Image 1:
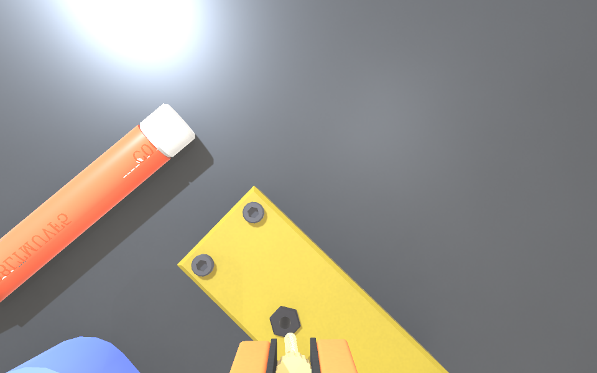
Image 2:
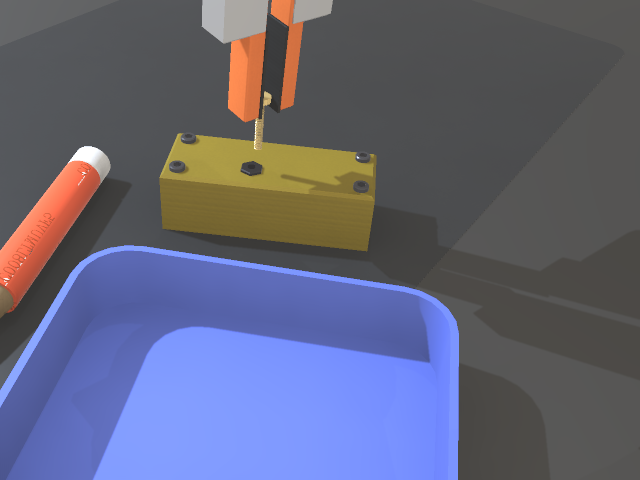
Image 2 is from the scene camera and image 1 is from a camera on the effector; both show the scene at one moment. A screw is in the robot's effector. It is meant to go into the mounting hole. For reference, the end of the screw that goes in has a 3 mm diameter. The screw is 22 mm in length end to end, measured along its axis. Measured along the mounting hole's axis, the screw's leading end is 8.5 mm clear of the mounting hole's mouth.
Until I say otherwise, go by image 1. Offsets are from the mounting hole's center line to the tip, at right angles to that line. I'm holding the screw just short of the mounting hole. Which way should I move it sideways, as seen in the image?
Left.
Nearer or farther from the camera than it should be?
farther
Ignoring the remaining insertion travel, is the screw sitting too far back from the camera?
Yes.
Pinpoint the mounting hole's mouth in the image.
(285, 322)
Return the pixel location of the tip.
(290, 338)
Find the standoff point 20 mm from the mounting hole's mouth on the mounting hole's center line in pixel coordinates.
(282, 348)
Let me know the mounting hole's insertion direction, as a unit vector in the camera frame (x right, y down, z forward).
[-0.01, 0.08, 1.00]
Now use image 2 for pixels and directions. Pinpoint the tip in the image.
(257, 148)
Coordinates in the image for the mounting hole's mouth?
(251, 166)
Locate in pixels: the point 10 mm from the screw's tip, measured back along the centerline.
(259, 124)
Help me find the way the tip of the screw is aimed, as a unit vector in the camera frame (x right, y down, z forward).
[-0.11, 0.79, 0.61]
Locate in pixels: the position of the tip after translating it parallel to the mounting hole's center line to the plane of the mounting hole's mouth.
(257, 167)
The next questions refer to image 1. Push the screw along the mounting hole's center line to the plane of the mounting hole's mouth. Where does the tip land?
(290, 328)
